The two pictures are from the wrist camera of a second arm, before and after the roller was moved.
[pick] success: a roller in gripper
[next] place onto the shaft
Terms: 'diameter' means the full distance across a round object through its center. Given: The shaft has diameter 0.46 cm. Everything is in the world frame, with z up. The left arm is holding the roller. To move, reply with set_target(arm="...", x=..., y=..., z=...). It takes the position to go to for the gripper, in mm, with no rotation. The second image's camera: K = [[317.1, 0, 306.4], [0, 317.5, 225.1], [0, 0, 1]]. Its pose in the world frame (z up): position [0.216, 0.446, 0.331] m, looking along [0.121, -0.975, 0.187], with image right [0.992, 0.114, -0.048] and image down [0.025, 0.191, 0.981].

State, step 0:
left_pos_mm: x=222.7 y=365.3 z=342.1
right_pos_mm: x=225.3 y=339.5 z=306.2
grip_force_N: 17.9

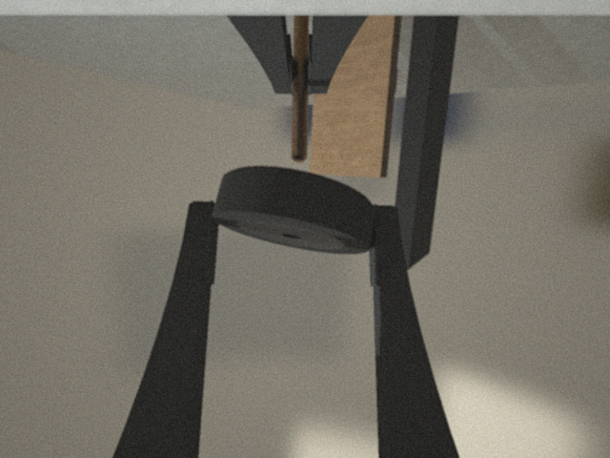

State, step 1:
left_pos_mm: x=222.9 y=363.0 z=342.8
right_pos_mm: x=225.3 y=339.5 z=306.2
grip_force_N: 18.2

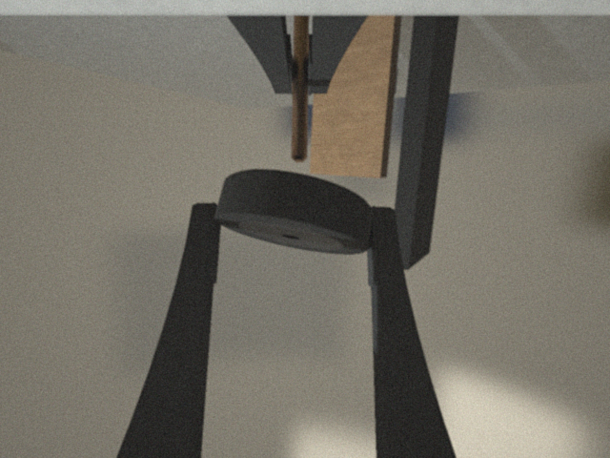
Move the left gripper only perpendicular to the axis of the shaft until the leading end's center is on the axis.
set_target(arm="left", x=223.2, y=359.5, z=343.9)
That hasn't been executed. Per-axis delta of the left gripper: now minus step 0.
x=0.2 y=-2.3 z=0.7
